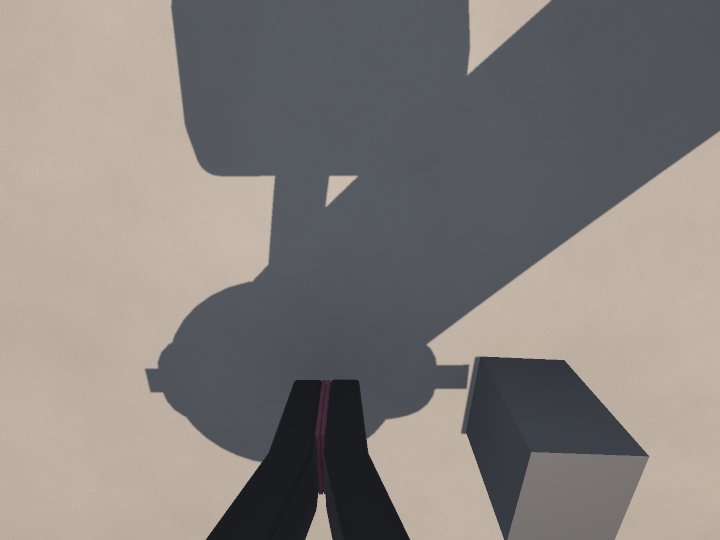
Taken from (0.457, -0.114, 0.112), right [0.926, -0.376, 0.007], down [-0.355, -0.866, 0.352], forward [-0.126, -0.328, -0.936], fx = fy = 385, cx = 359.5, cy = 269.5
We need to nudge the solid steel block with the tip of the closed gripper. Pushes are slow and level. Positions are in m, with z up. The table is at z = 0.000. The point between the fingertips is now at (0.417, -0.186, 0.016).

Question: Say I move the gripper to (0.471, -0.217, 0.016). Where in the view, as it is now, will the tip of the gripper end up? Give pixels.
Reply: (519, 428)

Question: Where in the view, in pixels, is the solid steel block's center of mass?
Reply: (538, 441)

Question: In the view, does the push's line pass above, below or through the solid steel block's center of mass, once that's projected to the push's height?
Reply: Through it

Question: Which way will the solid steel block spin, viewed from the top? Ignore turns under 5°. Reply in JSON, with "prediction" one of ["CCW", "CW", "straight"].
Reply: {"prediction": "straight"}
